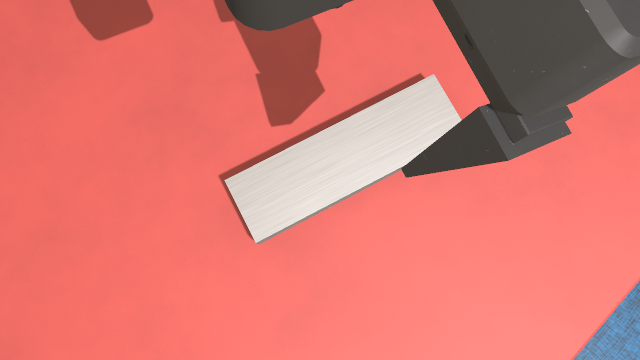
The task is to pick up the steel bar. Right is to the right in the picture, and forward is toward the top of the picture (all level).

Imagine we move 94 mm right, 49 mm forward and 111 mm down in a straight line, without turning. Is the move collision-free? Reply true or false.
true
